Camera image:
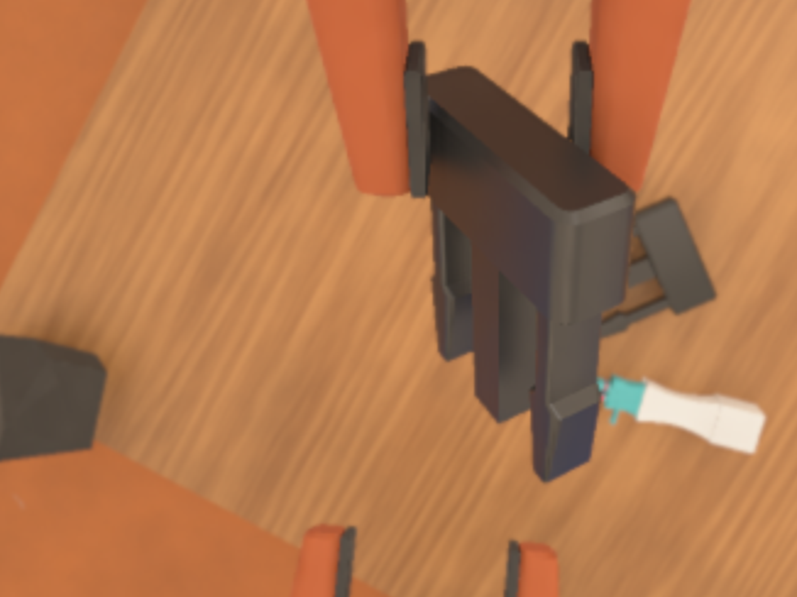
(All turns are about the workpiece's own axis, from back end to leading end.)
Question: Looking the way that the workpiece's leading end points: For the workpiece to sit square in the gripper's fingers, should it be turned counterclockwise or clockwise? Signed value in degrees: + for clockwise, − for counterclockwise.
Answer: 31
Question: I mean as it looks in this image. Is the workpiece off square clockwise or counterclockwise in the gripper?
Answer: counterclockwise
